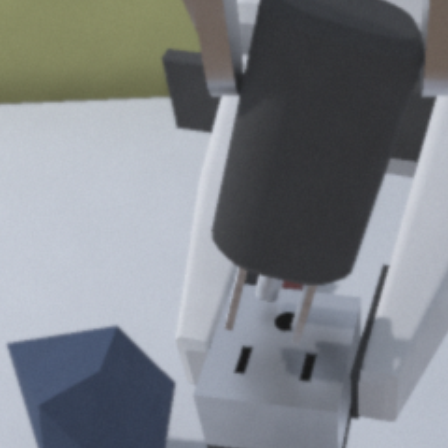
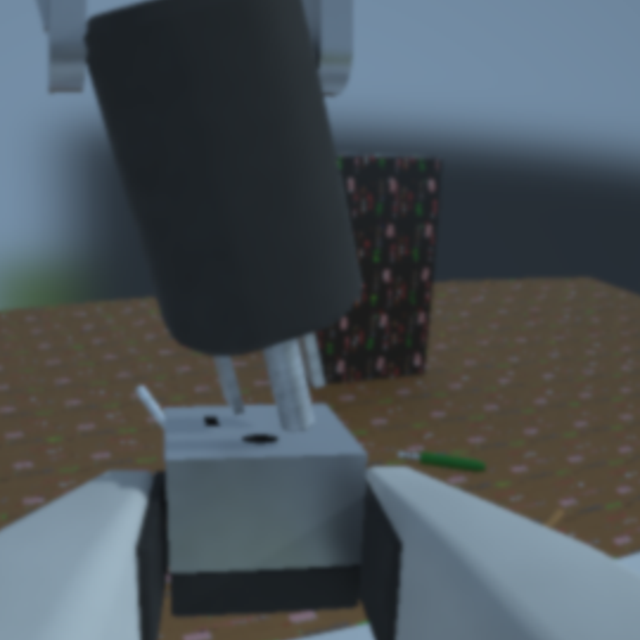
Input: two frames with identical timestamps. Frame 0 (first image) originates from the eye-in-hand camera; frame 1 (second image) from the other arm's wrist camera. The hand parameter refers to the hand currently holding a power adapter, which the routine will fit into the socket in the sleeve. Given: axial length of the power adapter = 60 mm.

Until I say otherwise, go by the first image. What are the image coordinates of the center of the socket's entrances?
x=281, y=343
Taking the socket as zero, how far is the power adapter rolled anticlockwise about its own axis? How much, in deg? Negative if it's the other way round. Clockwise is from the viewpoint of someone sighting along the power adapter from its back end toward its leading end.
9
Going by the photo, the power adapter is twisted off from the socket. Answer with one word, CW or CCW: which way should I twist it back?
CW
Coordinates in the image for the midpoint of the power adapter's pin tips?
x=264, y=313
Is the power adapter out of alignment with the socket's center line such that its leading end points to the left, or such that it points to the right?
Left
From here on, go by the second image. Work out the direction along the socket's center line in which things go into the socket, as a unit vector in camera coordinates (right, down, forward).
[0.01, 0.97, 0.26]
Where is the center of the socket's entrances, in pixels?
x=255, y=428
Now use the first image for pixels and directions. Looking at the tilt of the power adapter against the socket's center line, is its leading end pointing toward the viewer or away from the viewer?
Toward
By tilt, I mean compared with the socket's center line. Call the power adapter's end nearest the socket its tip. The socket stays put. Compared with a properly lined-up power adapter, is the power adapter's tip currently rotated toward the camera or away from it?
The tip is rotated 10° toward the camera.
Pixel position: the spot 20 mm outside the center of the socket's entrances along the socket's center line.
x=272, y=270
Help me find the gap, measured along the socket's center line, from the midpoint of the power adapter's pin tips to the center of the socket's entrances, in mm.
4 mm
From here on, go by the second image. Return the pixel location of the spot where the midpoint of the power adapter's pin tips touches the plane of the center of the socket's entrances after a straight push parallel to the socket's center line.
x=285, y=434
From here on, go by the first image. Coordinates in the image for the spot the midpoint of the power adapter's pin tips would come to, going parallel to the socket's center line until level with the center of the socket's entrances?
x=266, y=327
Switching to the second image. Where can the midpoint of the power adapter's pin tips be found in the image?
x=285, y=407
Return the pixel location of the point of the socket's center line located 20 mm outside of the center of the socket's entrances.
x=255, y=296
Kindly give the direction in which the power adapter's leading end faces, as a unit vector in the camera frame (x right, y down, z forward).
[0.24, 0.83, 0.50]
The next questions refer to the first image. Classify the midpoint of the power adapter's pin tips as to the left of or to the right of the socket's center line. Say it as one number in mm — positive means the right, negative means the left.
-3
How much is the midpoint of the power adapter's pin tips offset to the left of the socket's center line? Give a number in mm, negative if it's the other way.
3
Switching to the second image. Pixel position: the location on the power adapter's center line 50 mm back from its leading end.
x=200, y=67
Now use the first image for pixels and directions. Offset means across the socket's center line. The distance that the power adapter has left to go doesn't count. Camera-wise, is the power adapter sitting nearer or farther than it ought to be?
farther
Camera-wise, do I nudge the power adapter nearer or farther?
nearer
